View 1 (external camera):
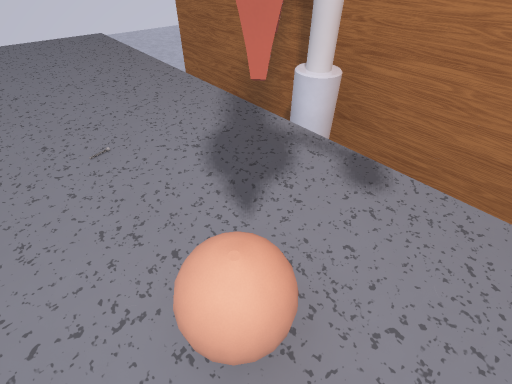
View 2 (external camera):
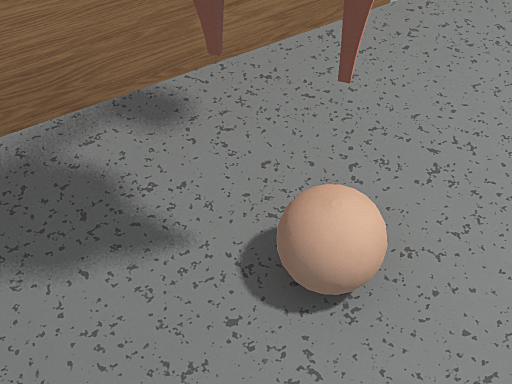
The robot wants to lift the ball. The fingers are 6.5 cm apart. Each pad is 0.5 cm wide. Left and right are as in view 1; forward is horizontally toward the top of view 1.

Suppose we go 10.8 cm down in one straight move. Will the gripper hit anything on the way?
Yes.
